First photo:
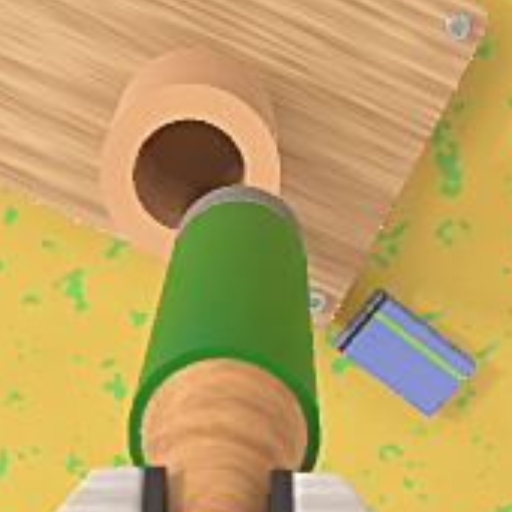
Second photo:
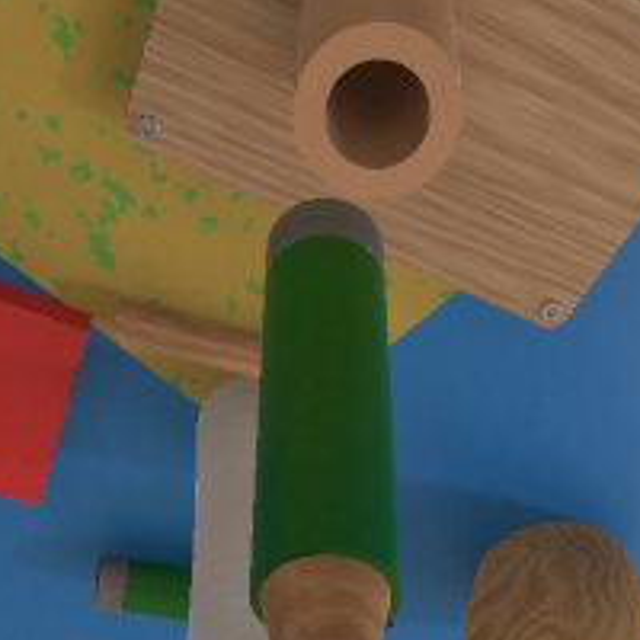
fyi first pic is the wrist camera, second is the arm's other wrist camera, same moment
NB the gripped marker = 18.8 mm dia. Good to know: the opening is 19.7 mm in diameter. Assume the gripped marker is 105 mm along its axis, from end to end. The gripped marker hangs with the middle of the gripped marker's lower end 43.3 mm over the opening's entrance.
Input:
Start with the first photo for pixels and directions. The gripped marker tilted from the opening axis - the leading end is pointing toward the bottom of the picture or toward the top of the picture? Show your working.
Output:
Leading end at [240, 249]
50 mm back along its center line: [230, 363]
If it were straight, that would be at [240, 379]
The difference has a component of 15.0 px toward the top of the picture
At about 8.34 px/mm, that's 15.0 / 8.34 = 1.8 mm
Its rear end leans asin(1.8 / 50) = 2° that way, so its leading end points toward the bottom of the picture
So: down

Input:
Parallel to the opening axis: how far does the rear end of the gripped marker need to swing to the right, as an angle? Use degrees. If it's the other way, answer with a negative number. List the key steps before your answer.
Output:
Leading end at [240, 249]
50 mm back along its center line: [230, 363]
If it were straight, that would be at [240, 379]
The difference has a component of 10.9 px to the left
At about 8.95 px/mm, that's 10.9 / 8.95 = 1.2 mm
Its rear end leans asin(1.2 / 50) = 1° that way, so its leading end points to the right
So: 1

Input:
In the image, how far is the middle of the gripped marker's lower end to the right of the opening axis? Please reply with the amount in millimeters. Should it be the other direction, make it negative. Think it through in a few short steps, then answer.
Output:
Leading end at [240, 249], opening at [189, 176]
Gap along the axis ≈ 43.3 mm
Pushed straight in, it lands at [239, 175]
Its miss has a component of 50.3 px to the right
Scale that way ≈ 5.8 px/mm
Offset = 50.3 / 5.8 = 8.7 mm
So: 8.7
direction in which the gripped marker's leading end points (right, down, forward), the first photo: [0.04, -0.41, 0.91]
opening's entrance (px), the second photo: [377, 116]
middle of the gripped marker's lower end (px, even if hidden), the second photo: [325, 250]
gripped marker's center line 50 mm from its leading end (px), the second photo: [325, 472]
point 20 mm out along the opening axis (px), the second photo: [378, 173]
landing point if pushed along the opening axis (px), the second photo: [330, 117]
